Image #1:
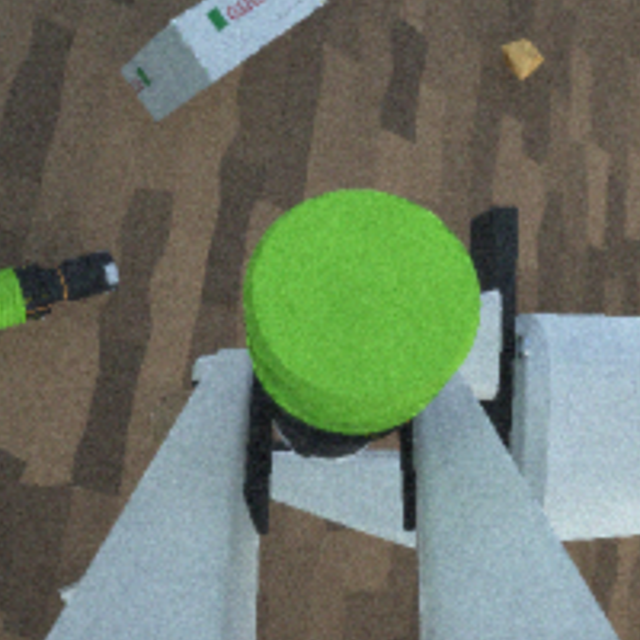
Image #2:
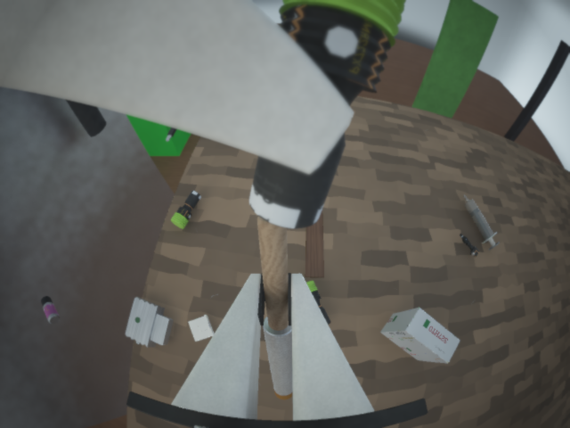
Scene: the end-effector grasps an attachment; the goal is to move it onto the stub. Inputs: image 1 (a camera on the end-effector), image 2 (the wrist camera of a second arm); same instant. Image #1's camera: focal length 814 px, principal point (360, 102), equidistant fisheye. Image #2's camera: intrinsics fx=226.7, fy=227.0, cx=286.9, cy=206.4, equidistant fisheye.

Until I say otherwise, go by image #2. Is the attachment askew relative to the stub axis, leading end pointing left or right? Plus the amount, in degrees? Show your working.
Leading end at (284, 207)
30 mm back along its center line: (326, 62)
If it were straight, that would be at (281, 59)
The difference has a component of 42.5 px right
At about 5.55 px/mm, that's 42.5 / 5.55 = 7.7 mm
Its rear end leans asin(7.7 / 30) = 15° that way, so its leading end points left
=> left, 15 degrees
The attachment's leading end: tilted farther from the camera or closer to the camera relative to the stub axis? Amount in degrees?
farther, 8 degrees
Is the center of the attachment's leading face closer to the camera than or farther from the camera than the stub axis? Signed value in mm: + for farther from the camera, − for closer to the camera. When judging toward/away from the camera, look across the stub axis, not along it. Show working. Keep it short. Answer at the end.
Image #2: leading end at (284, 207), stub at (271, 216)
Image #1: leading end at (327, 410), stub at (178, 422)
Let g be the gap along the axis, d the offset away from image #2's camera, and s the offset to the right in image #2
s ≈ 3.4 mm
In image #2 it looks 1.8 mm out along the axis: 0.9 g + 0.44 d - 0.01 s = 1.8
In image #1 it looks -20.3 mm out along the axis: 0.25 g + 0.94 d - 0.25 s = -20.3
Solving: g = 14.0 mm, d = -24.4 mm
=> -24.4
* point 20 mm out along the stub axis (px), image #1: (143, 429)
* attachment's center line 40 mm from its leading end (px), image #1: (355, 320)
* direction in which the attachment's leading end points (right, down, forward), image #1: [-0.10, 0.56, 0.82]
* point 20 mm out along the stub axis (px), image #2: (269, 157)
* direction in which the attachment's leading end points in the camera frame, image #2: [-0.25, 0.83, 0.49]
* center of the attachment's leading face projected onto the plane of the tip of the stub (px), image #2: (285, 260)
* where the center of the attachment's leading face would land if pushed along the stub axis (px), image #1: (333, 406)
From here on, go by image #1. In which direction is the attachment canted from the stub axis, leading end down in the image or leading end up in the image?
down
